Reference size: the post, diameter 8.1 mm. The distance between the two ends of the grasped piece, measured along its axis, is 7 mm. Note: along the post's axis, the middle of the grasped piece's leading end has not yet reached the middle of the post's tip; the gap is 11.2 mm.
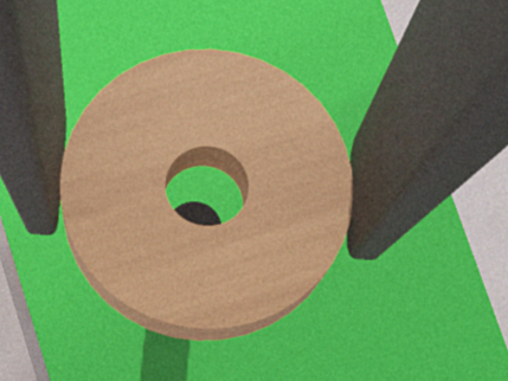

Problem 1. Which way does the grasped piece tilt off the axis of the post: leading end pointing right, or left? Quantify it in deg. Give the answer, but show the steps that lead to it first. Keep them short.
Leading end at (202, 204)
10 mm back along its center line: (208, 178)
If it were straight, that would be at (211, 179)
The difference has a component of 2.7 px left
At about 7.94 px/mm, that's 2.7 / 7.94 = 0.3 mm
Its tail end leans asin(0.3 / 10) = 2° that way, so its leading end points right
Answer: right, 2°
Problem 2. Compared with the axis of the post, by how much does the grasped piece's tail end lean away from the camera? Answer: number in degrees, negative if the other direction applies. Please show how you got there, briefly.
If it were straight, the grasped piece would be seen about 19° from end-on
It's seen about 19° from end-on
Its tail end leans 19 - 19 = 0°
Answer: 0
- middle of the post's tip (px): (194, 226)
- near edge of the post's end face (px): (187, 248)
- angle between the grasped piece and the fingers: 0°
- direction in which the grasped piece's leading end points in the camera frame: [-0.02, 0.18, 0.98]
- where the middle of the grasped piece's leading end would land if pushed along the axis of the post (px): (194, 229)
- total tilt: 2°
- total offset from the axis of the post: 0.4 mm
